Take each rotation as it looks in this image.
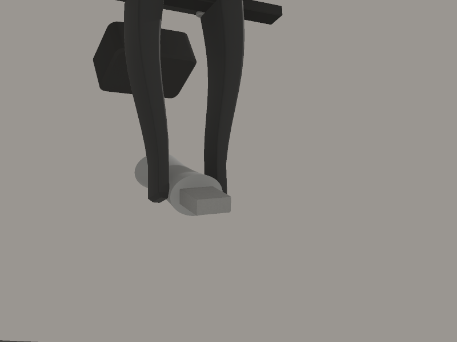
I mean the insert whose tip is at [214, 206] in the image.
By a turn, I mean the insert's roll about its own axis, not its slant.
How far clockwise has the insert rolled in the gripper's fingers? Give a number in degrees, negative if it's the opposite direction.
-8
